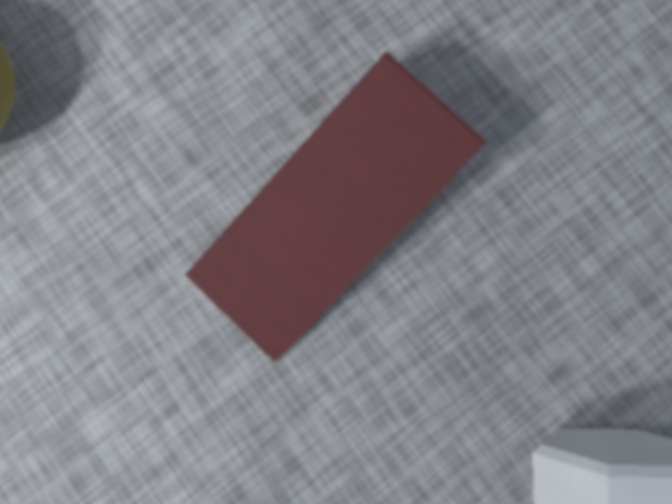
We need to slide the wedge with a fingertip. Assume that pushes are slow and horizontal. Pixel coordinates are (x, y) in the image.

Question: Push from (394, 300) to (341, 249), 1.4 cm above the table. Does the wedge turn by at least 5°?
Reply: Yes
